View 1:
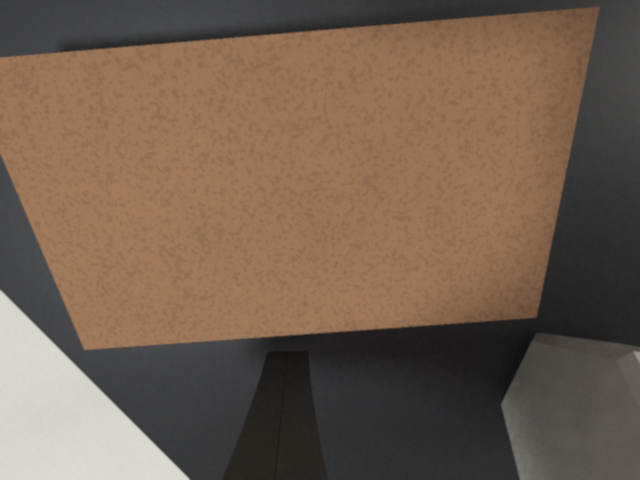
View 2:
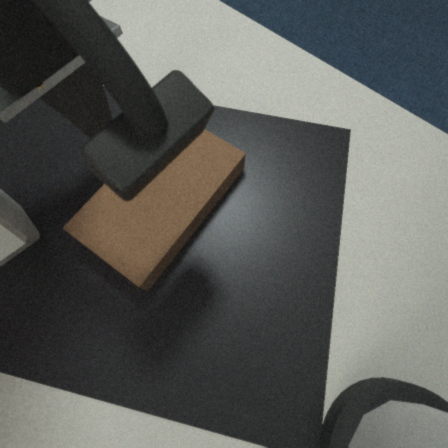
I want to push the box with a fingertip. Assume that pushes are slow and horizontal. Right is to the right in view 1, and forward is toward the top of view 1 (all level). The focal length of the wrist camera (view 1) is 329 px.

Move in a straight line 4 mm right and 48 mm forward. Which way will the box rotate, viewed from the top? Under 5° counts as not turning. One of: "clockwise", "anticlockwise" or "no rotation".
no rotation

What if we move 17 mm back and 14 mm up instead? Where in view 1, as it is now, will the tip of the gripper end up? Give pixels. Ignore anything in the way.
(287, 426)
